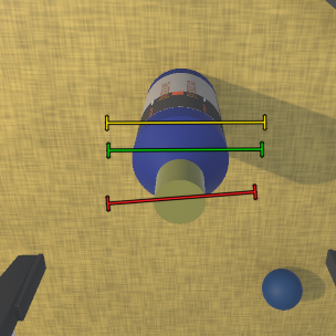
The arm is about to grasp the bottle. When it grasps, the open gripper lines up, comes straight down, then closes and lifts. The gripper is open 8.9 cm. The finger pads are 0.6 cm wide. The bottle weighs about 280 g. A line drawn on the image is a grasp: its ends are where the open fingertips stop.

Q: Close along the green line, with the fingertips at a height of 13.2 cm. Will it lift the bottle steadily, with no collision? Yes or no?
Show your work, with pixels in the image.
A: Open fingertips: (108, 150) and (262, 149)
Way in: clear.
The fingers overlap it by 0.3 cm from their tips.
They meet a corner or a slope.
That's too steep for friction to hold.
Answer: No
